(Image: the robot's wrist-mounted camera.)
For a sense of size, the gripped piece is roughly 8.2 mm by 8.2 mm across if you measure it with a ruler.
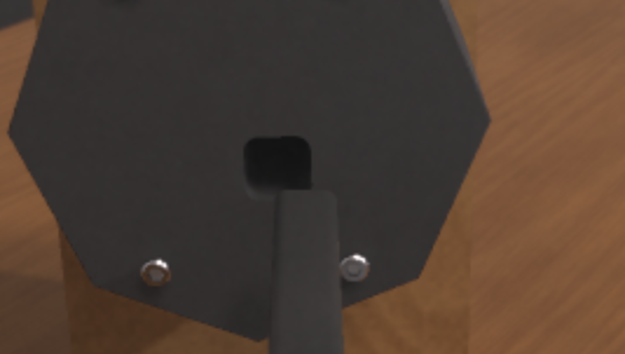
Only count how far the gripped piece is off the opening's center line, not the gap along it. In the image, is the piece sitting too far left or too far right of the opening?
Right
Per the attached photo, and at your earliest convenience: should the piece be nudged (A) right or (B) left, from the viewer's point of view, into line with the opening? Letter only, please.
B
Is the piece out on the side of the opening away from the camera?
Yes
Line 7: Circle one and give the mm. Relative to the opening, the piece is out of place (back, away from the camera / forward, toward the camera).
Back, away from the camera, 3.2 mm
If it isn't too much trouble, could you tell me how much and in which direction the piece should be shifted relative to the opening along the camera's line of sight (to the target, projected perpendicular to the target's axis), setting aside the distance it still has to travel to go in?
3.2 mm toward the camera
